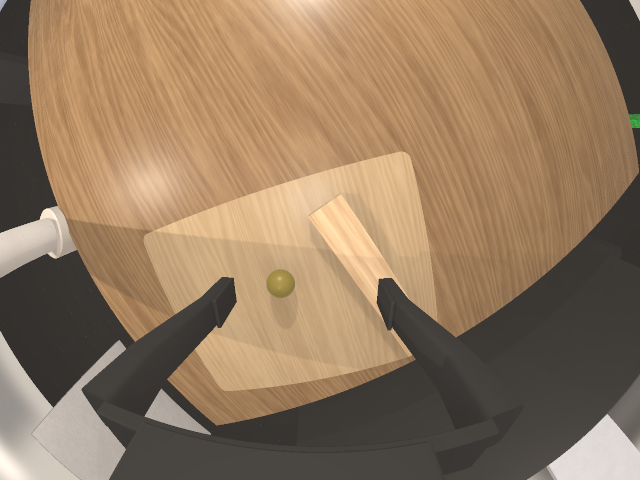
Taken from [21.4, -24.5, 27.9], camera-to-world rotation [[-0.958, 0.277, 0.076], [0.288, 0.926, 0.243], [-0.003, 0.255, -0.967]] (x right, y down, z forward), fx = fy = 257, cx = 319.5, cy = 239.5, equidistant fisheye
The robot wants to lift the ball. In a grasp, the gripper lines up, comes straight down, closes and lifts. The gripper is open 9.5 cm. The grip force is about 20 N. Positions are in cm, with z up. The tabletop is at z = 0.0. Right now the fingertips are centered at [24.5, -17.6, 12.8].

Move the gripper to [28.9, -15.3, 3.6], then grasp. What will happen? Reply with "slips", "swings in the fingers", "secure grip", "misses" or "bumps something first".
misses

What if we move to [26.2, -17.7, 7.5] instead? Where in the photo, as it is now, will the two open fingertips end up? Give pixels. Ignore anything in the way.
[237, 266] and [346, 267]

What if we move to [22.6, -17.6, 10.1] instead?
[268, 268] and [394, 267]
